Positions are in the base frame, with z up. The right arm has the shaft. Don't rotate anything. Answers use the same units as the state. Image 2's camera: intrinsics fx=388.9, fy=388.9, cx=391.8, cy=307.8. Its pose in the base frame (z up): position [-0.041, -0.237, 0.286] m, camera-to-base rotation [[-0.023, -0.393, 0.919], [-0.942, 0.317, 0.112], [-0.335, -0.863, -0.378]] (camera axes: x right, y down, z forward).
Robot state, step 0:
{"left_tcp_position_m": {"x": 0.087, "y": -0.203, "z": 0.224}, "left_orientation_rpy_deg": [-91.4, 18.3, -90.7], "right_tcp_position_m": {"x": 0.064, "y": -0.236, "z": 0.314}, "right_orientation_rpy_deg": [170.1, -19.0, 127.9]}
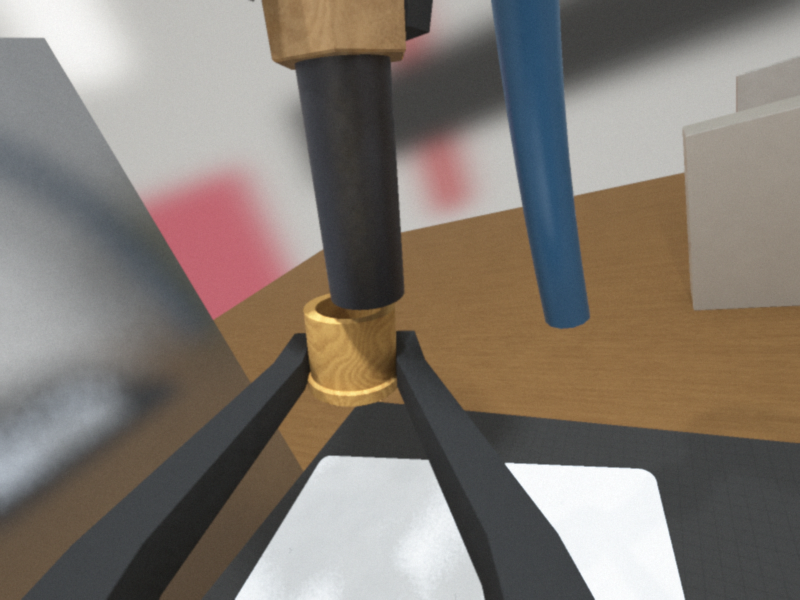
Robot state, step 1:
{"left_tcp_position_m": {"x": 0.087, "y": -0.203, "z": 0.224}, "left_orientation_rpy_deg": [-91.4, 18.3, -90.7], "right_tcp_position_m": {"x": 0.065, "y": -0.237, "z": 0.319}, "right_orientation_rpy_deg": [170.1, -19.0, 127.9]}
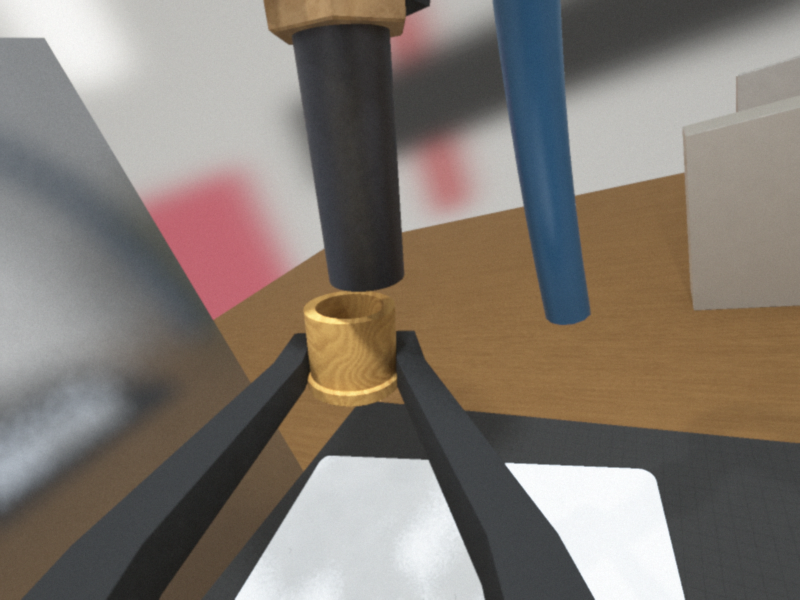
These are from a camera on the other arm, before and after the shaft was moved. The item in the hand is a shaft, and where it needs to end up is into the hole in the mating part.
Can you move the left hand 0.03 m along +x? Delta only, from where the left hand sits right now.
{"x": 0.030, "y": 0.000, "z": 0.000}

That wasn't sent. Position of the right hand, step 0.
{"x": 0.064, "y": -0.236, "z": 0.314}

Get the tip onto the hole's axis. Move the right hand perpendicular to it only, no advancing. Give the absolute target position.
{"x": 0.074, "y": -0.231, "z": 0.321}
